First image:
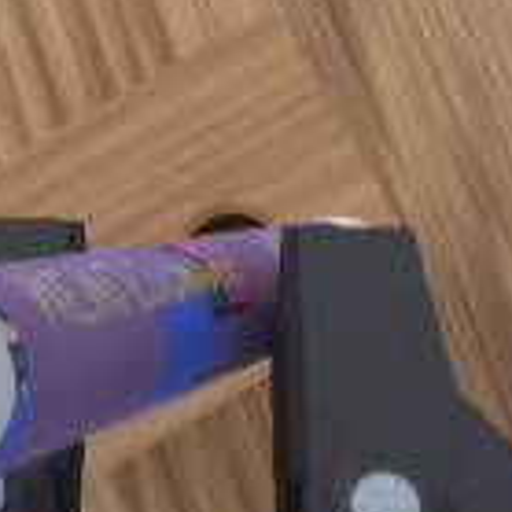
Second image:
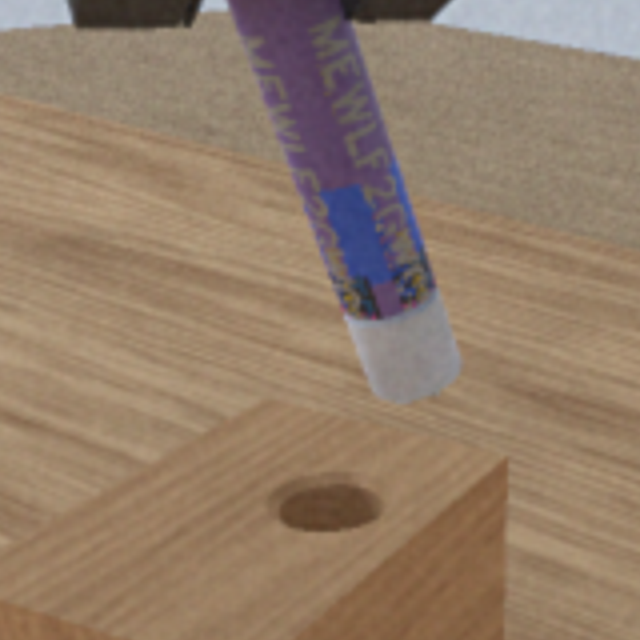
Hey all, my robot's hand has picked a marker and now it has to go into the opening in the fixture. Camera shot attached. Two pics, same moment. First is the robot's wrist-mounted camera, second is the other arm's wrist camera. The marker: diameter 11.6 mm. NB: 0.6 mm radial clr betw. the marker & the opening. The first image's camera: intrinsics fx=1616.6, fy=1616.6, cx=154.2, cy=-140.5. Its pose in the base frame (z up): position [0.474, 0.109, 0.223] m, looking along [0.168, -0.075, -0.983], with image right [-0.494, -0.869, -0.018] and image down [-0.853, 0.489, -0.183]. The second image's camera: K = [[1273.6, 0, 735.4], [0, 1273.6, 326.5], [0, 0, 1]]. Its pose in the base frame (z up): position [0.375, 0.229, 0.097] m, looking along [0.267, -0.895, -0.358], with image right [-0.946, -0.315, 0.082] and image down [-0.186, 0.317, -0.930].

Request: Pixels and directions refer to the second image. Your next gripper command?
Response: Tilt the marker's rear end 16° to the right and 8° further from the camera, pivoting on its leading end. Shift the marker 10.9 mm to the left and 6.2 mm nearer to the camera. Then push it straight in.
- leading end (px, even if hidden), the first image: (345, 267)
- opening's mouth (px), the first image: (234, 266)
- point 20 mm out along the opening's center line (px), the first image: (239, 277)
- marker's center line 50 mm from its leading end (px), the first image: (223, 301)
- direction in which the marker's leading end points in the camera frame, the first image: [0.32, 0.18, 0.93]
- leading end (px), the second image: (419, 380)
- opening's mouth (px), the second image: (331, 500)
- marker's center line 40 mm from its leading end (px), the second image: (316, 86)
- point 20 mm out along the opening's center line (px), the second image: (326, 351)
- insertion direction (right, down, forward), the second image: [-0.08, 0.93, 0.36]
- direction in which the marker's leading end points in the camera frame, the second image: [0.15, 0.83, 0.54]
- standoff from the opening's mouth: 13.0 mm
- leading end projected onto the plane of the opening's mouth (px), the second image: (420, 472)
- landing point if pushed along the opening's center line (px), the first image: (334, 260)
